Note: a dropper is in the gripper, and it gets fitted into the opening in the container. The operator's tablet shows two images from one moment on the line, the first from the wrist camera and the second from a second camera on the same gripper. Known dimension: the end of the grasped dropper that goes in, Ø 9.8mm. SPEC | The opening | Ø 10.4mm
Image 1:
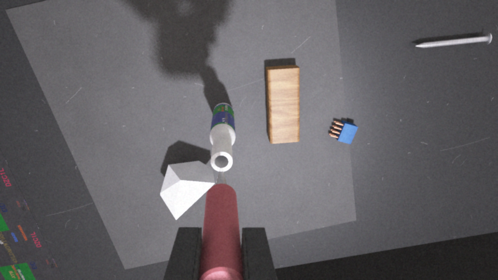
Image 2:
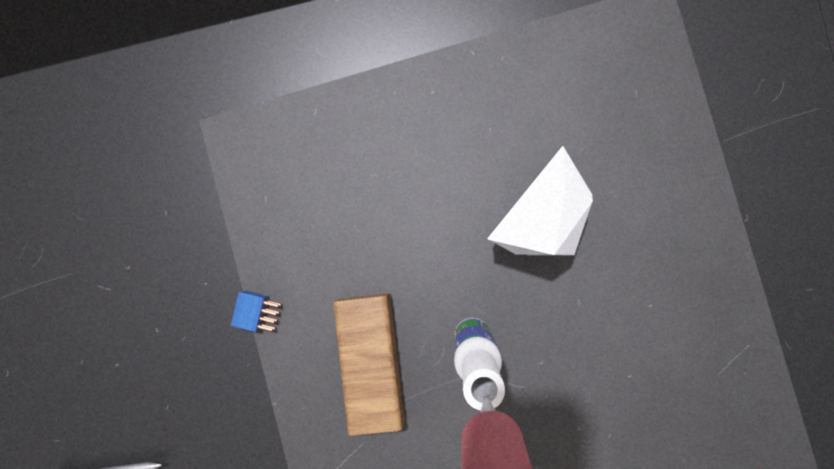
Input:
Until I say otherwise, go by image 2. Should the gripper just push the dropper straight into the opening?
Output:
Yes. It's lined up and straight, so guide it straight in.
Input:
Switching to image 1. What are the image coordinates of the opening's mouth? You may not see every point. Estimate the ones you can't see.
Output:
[221, 161]
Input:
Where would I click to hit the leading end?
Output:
[221, 168]
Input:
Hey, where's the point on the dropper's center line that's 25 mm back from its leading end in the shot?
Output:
[221, 185]
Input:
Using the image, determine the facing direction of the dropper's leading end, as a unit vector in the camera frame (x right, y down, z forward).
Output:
[-0.08, -0.33, 0.94]
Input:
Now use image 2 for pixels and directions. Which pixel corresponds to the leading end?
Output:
[485, 398]
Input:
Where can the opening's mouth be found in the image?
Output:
[484, 389]
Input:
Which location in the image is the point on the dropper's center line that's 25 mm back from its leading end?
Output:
[489, 422]
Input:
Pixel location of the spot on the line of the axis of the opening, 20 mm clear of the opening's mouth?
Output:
[487, 405]
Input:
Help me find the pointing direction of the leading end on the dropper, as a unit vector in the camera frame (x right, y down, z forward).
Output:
[0.08, -0.01, 1.00]
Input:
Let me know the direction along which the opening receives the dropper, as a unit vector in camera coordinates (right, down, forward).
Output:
[0.07, 0.03, 1.00]
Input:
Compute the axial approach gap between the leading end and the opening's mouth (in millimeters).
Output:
11.1 mm
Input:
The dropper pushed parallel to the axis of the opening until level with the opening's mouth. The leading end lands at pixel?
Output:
[484, 389]
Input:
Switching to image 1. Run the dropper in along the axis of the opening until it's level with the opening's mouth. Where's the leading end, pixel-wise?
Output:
[221, 161]
